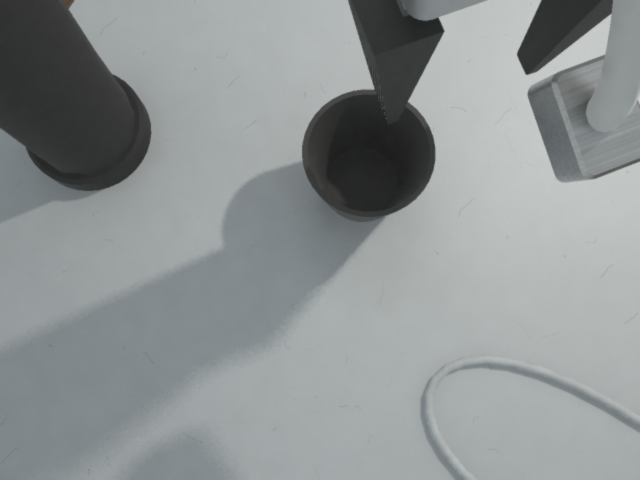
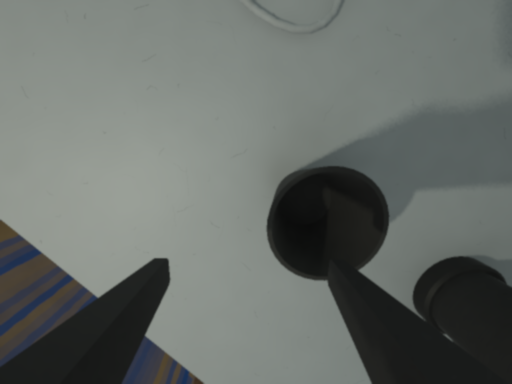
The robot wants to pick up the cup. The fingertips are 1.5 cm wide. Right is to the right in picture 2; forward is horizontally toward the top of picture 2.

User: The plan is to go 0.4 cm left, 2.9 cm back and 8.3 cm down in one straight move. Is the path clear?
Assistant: No
